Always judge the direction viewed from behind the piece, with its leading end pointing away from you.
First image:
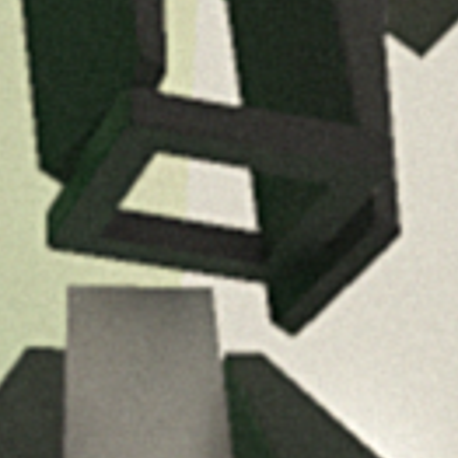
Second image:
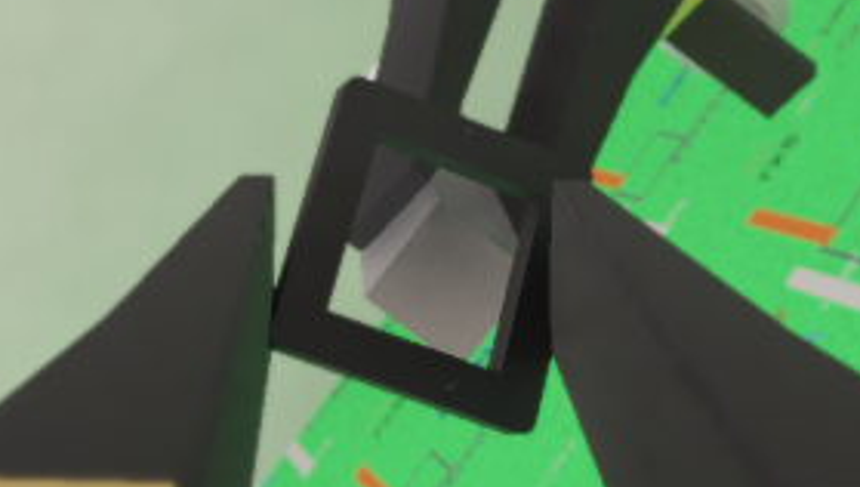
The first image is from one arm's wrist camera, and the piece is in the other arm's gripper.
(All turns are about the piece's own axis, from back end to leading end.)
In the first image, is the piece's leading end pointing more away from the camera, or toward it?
toward
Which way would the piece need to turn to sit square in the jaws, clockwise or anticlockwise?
anticlockwise
